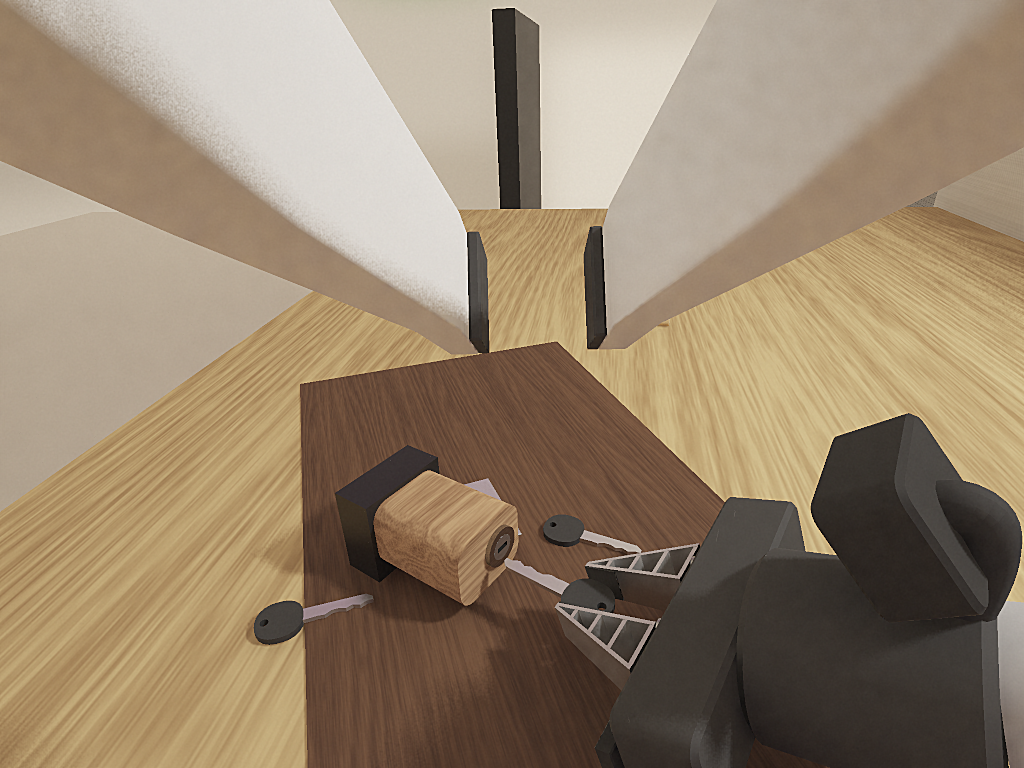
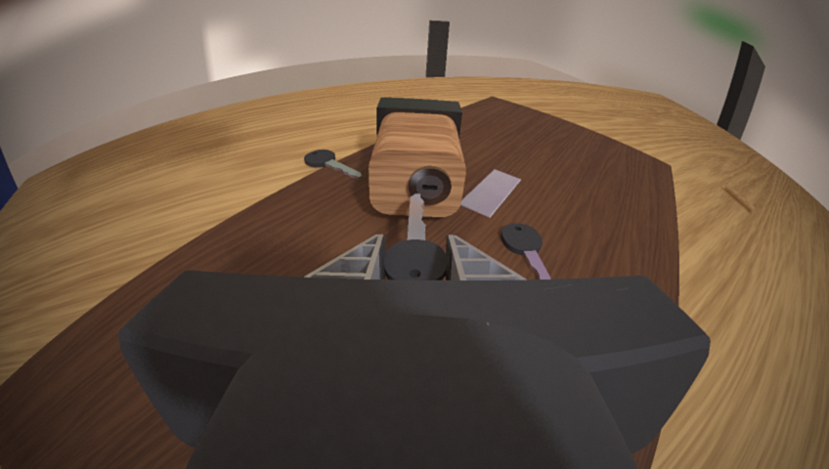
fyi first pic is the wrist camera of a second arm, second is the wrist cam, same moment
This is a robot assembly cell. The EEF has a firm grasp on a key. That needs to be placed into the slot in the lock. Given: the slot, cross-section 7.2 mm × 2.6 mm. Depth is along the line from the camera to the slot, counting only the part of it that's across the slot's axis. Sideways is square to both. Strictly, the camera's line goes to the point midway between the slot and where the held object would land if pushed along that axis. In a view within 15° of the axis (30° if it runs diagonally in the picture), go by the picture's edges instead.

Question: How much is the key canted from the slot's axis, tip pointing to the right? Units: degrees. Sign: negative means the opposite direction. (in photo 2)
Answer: 0.6

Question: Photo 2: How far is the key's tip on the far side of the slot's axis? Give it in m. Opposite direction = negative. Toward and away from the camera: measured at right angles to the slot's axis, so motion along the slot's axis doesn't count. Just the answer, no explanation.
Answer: 0.0010

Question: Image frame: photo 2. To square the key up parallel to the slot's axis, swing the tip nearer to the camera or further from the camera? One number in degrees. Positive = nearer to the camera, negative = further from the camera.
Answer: 0.0
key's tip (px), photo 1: (505, 560)
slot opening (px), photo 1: (502, 547)
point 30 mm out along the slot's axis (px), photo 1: (556, 572)
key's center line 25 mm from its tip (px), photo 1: (551, 583)
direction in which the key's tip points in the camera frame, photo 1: [-0.81, -0.24, 0.53]
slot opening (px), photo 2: (429, 187)
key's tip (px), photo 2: (418, 195)
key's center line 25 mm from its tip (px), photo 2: (416, 230)
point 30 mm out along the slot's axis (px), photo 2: (431, 227)
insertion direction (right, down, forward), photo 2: [0.02, -0.64, 0.77]
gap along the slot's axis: 0.0059 m
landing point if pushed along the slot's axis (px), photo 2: (418, 189)
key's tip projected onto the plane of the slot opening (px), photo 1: (495, 556)
